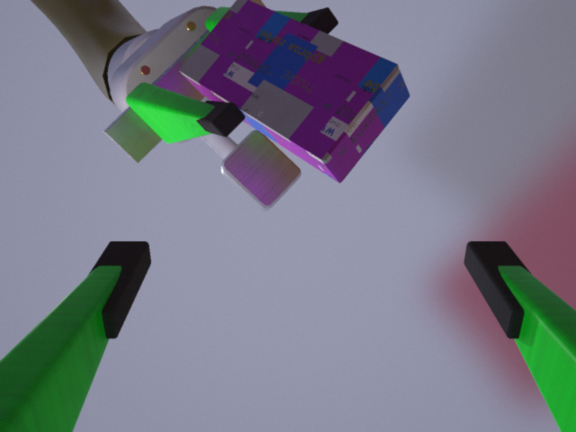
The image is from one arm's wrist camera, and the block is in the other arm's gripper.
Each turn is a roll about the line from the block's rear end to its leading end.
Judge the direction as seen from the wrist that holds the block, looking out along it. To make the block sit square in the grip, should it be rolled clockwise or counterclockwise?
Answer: Counterclockwise
